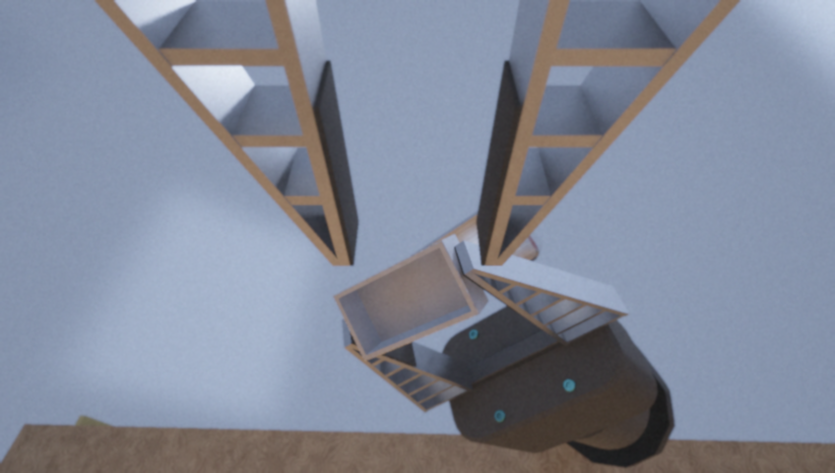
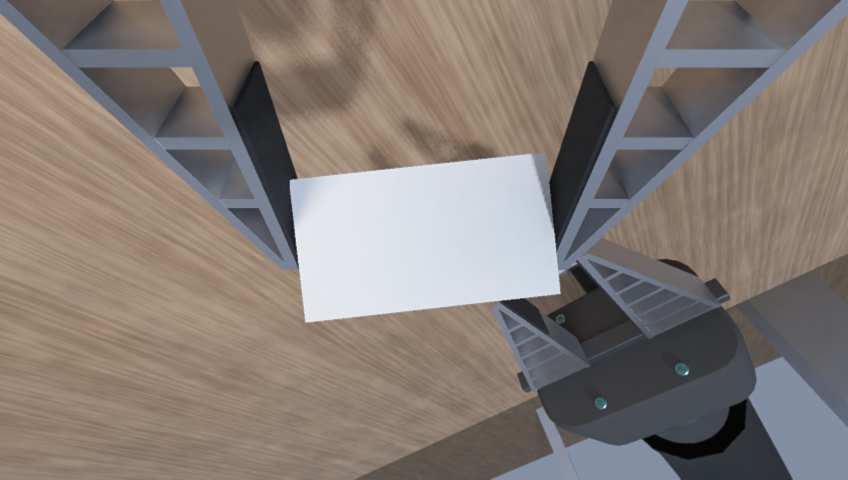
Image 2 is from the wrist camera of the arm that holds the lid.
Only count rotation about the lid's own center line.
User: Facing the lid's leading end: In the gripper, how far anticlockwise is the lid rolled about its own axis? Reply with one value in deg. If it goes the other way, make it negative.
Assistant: -6
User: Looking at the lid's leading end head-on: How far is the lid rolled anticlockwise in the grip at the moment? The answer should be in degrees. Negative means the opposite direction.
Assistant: -6
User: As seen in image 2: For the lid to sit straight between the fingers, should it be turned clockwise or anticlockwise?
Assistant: clockwise
